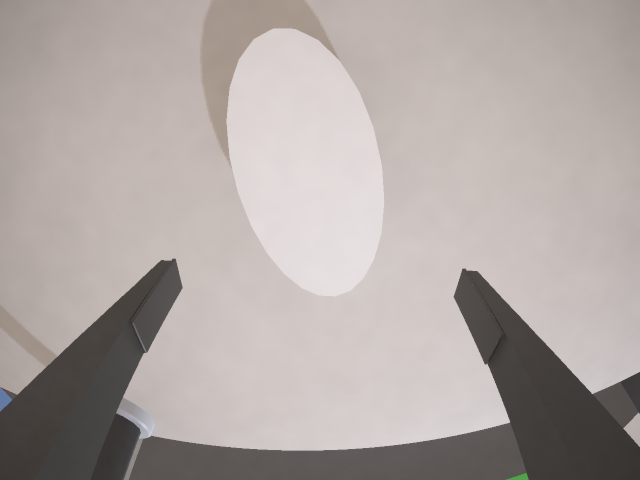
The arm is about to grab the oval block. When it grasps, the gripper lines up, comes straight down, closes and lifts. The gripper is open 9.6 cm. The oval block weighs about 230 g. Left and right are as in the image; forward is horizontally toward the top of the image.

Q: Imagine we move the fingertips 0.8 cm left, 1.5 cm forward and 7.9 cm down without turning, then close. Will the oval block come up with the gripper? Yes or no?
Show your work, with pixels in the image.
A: Open fingertips: (218, 166) and (395, 171)
Their height above the table: 2.0 cm
Way in: clear.
The fingers overlap it by 0.9 cm from their tips.
Width at the pads: 7.7 cm
Once gripped, the pads press on it about 10° from head-on.
Weight: about 230 g
Center of mass: (309, 170), 0.3 cm horizontally from the middle of where it's gripped
The pads can hold that.
Answer: Yes

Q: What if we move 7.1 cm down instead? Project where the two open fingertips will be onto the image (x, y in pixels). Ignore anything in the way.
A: (231, 197) and (411, 203)

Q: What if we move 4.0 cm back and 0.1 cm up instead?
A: (203, 352) and (433, 360)

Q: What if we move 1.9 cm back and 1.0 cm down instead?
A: (199, 297) and (438, 305)

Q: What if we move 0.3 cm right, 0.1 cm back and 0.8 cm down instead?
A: (194, 264) and (456, 273)
